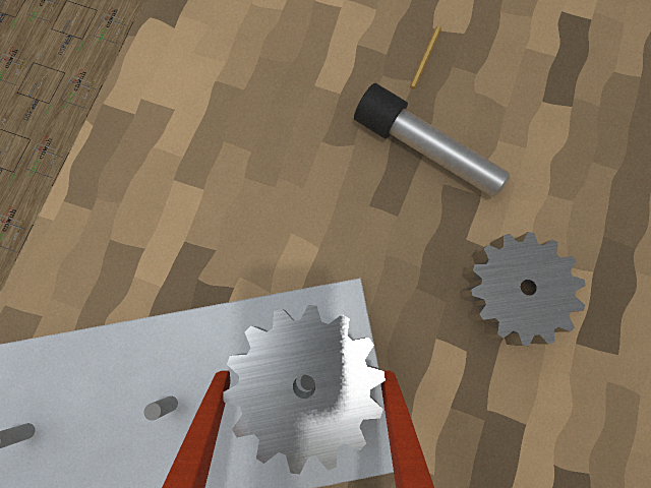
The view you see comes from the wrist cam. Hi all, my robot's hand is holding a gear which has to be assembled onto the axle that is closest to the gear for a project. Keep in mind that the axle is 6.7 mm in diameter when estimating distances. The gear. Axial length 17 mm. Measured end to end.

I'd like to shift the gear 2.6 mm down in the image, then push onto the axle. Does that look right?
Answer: Yes. It's already straight, so go ahead.

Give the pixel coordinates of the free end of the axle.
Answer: [308, 381]

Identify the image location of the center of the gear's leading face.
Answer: [306, 381]

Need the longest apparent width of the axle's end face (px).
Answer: 17 px

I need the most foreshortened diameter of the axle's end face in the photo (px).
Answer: 16 px

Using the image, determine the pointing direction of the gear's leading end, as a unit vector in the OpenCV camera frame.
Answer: [0.00, 0.20, 0.98]

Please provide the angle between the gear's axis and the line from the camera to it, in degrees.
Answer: 5.8°

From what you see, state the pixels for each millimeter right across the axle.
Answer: 2.5

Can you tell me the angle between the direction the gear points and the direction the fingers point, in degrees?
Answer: 37.6°

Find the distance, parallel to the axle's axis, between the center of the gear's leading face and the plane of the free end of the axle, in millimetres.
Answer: Can't tell exactly when looking along the axis: probably 21 to 41 mm. A look from the side would settle it.

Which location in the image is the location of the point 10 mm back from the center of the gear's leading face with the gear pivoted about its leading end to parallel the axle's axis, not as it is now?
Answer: [305, 384]

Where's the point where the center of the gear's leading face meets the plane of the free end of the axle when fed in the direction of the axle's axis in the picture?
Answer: [308, 375]
